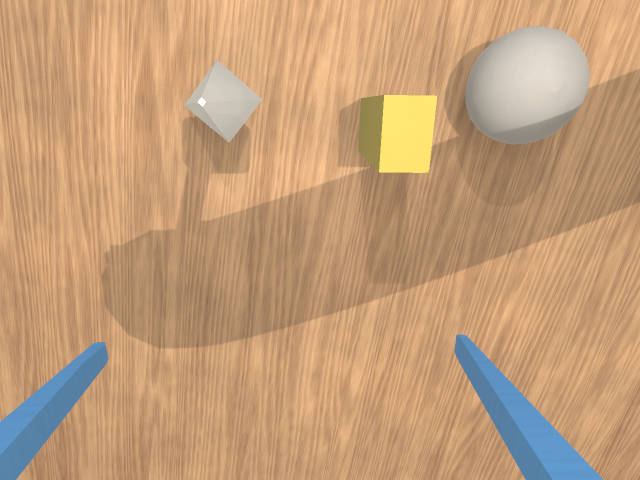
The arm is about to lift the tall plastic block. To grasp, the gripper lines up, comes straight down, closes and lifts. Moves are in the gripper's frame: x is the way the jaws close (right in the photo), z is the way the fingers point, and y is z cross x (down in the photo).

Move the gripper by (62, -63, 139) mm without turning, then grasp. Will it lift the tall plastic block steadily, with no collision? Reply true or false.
true

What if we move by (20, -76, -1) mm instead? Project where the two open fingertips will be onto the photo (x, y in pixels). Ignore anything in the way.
(130, 74) and (575, 70)

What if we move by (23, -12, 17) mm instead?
(193, 287) and (508, 281)

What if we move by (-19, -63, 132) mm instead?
(169, 117) and (353, 115)

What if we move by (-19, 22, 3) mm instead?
(66, 402) and (387, 395)

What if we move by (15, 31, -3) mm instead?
(169, 437) and (495, 429)

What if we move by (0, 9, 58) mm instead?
(176, 289) and (409, 285)

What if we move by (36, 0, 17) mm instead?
(238, 318) and (543, 313)
